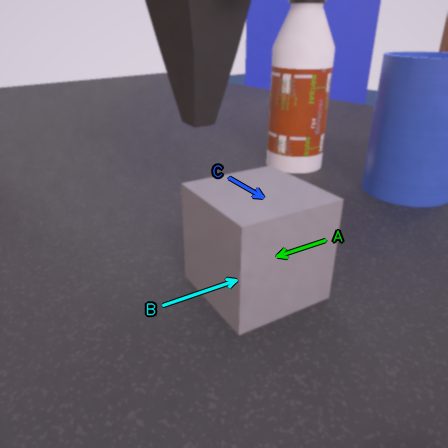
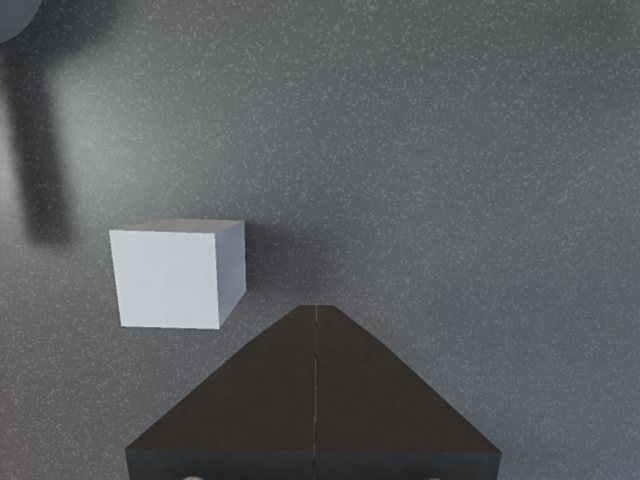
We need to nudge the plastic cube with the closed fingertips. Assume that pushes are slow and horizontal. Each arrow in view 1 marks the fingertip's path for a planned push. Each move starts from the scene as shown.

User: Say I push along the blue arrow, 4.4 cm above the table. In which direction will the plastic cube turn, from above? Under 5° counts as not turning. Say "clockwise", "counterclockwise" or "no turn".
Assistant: clockwise

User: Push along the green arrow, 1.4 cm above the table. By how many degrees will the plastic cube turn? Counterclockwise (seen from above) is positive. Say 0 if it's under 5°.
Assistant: 0
